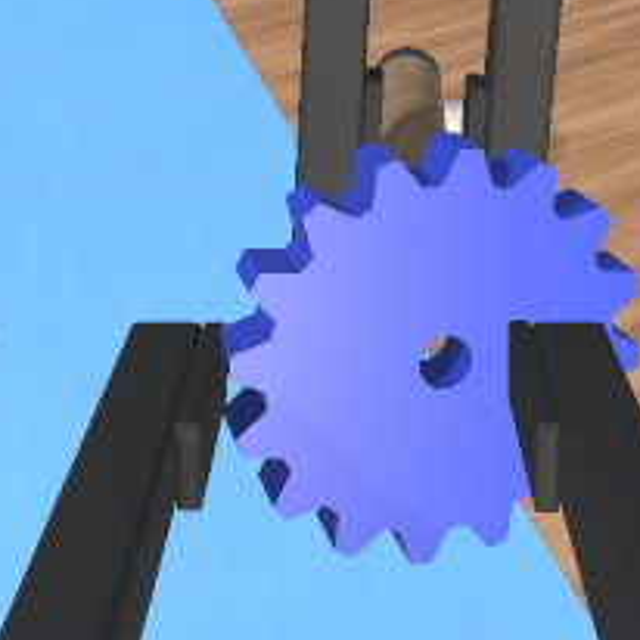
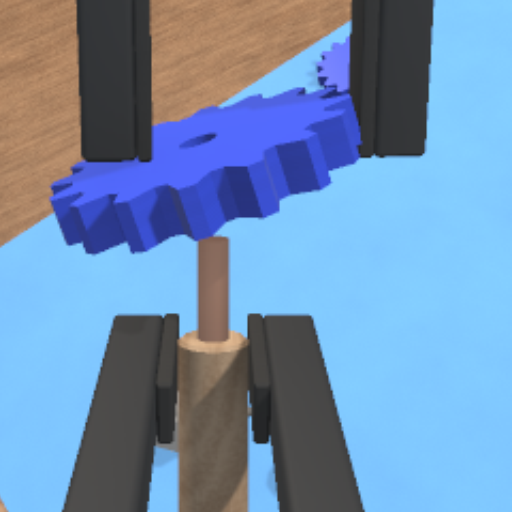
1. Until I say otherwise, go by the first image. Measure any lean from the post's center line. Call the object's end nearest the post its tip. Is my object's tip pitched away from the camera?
Yes.
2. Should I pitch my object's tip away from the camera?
No.
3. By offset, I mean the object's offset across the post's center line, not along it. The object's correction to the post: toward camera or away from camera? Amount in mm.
Toward camera, 2 mm.
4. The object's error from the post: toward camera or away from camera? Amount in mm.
Away from camera, 2 mm.
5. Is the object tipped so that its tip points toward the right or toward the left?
Its tip points toward the left.
